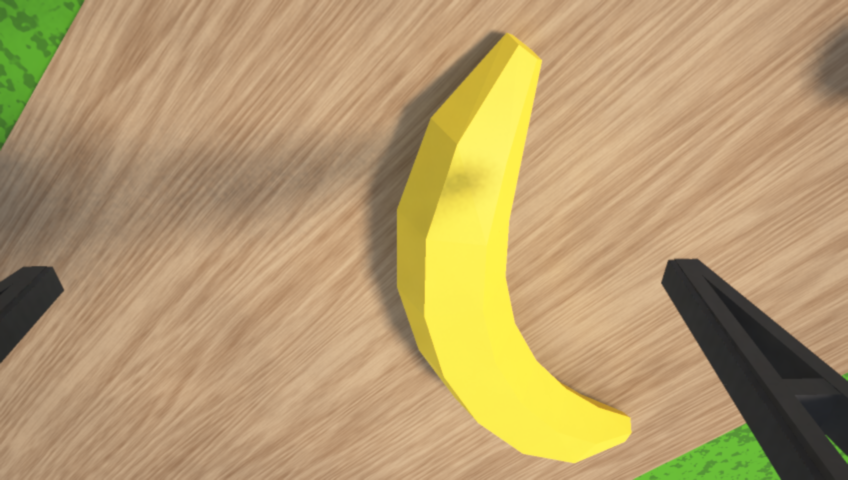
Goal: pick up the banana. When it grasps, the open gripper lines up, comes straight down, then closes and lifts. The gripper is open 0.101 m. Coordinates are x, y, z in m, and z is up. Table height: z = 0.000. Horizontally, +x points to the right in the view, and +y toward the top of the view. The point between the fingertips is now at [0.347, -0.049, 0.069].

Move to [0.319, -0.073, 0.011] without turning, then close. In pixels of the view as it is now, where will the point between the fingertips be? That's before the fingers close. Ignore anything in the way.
[287, 217]

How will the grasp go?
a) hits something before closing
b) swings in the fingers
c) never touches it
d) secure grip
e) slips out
a
